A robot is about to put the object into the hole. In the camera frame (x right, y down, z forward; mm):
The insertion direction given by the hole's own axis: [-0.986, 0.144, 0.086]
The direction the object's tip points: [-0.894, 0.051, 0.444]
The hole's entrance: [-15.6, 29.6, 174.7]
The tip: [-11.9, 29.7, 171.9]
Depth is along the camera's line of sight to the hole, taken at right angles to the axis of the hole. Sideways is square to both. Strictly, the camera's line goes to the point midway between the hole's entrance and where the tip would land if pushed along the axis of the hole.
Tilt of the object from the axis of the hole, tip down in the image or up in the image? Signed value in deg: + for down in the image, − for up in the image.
-7.8

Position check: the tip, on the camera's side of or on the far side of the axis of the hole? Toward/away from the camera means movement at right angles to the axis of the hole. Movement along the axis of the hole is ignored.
Camera's side

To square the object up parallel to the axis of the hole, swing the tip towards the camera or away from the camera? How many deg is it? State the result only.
Towards, 20.6°

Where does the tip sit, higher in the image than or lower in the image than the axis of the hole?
Lower
